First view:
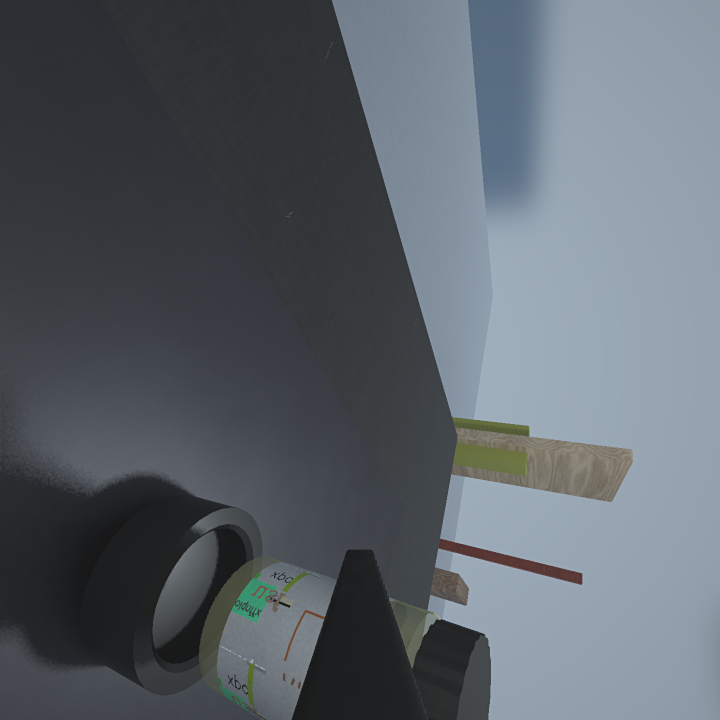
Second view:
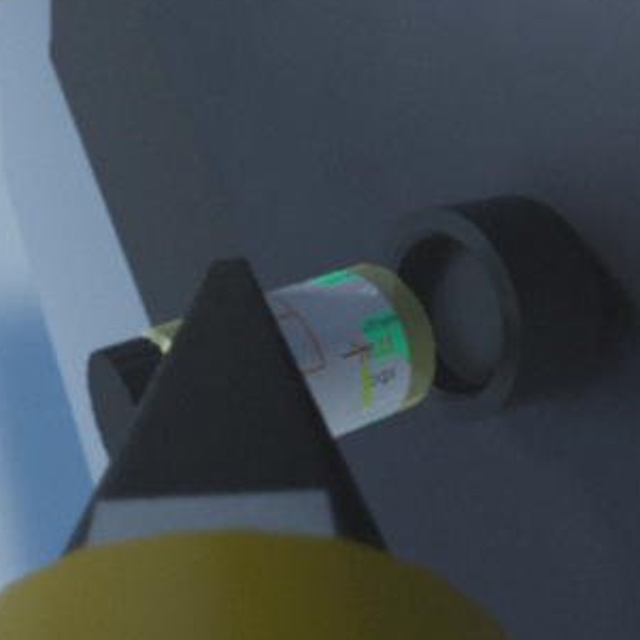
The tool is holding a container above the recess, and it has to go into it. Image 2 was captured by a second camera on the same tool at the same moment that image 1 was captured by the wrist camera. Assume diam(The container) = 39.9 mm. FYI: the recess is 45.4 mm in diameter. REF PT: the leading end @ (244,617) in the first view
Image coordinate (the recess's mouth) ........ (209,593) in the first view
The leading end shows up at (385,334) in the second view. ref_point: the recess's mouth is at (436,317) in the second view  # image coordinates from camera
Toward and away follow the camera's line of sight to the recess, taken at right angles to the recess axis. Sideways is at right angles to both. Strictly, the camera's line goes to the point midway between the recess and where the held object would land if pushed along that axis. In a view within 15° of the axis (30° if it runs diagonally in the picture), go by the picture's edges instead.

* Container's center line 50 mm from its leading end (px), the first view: (371,676)
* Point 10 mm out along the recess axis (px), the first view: (230,601)
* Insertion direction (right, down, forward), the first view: [-0.91, -0.06, 0.42]
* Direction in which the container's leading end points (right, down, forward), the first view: [-0.86, 0.00, 0.51]
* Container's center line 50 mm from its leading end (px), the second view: (225,391)
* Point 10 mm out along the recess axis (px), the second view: (406,323)
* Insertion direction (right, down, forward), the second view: [0.93, -0.19, 0.30]
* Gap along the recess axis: 20.0 mm
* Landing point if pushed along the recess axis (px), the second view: (446,321)
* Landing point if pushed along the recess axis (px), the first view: (201,599)
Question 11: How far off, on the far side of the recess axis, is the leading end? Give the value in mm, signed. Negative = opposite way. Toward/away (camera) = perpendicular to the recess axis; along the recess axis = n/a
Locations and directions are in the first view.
-2.9
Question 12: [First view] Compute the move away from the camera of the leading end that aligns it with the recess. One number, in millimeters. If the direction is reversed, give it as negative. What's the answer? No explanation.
2.9
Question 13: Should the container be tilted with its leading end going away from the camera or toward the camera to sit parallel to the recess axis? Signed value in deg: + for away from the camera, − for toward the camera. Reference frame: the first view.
-7
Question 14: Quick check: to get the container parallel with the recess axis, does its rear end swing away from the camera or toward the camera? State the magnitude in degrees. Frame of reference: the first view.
Away, 7°
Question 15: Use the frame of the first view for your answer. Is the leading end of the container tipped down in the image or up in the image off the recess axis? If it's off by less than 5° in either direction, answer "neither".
neither
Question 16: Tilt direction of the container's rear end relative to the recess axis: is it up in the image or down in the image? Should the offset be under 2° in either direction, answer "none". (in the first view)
none
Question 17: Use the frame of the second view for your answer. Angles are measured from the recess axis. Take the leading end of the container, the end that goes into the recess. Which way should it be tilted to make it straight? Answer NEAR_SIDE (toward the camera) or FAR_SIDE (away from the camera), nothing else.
NEAR_SIDE
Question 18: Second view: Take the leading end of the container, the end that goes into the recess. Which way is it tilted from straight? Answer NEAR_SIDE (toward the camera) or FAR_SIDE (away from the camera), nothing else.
FAR_SIDE
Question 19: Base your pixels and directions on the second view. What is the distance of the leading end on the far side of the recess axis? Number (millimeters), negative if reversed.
-3.6
